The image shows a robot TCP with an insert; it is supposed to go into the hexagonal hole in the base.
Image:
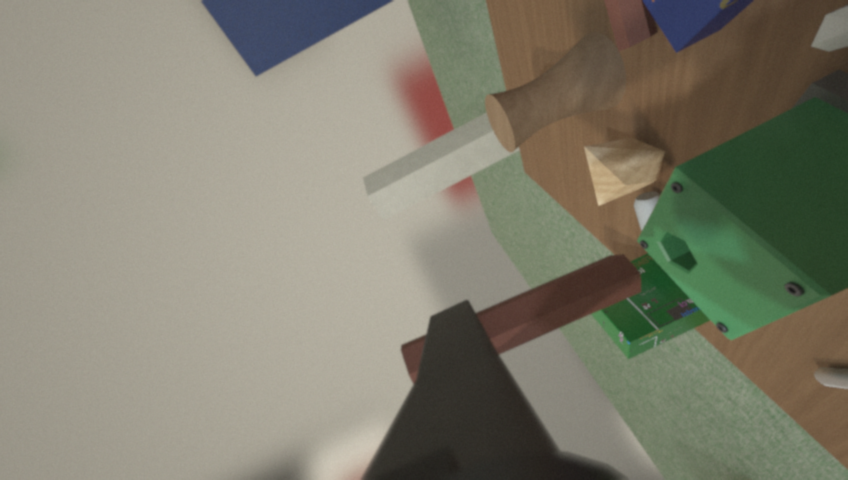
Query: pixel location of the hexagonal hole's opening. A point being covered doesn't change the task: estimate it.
(675, 252)
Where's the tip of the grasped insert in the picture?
(624, 272)
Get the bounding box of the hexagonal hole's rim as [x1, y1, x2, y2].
[659, 233, 694, 271]
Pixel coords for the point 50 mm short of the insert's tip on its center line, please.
(519, 318)
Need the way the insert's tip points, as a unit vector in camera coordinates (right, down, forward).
[0.92, -0.37, 0.08]
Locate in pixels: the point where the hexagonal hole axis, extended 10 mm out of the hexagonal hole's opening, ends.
(655, 262)
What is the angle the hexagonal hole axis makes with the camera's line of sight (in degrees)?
61°
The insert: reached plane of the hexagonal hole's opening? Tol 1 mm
No
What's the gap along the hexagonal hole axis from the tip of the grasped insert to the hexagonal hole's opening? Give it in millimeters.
27 mm
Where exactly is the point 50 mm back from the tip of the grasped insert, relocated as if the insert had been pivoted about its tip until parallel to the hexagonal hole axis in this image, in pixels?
(519, 324)
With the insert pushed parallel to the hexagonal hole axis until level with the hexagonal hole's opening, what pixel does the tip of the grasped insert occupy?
(683, 244)
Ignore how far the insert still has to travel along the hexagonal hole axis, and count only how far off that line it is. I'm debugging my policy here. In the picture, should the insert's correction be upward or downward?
Downward
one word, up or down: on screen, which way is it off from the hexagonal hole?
up
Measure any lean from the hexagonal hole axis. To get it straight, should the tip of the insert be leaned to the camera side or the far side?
Lean it 8° to the camera side.
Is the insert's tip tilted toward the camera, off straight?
No.
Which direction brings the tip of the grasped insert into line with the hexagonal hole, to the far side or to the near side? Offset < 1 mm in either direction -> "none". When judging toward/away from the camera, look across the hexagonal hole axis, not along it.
Far side
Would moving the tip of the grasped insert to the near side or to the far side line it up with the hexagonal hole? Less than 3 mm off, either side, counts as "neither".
Far side
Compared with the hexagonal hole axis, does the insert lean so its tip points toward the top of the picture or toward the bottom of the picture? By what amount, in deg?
Down, 2°
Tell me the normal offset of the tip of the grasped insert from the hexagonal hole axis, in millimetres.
8 mm
